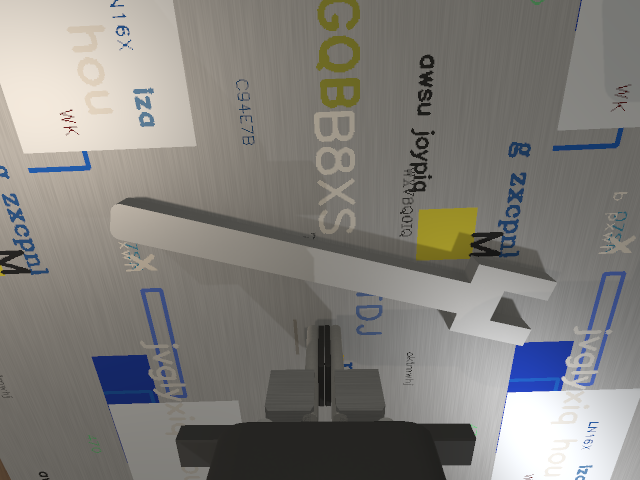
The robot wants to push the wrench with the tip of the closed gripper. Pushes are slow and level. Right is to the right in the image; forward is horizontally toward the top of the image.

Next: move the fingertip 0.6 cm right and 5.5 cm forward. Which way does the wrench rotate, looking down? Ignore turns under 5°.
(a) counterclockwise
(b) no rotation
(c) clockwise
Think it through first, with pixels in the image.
The push goes from (324, 343) to (341, 217).
In the image, it goes mostly up.
The center of mass is at (354, 269).
The push's line passes left of the center of mass.
Pushing up, left of the center of mass, turns it clockwise.
Answer: c

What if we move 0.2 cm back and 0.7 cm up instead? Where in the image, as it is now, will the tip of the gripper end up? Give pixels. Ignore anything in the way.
(324, 359)

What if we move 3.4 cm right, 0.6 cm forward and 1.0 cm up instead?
(414, 347)

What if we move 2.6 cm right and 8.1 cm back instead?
(375, 478)
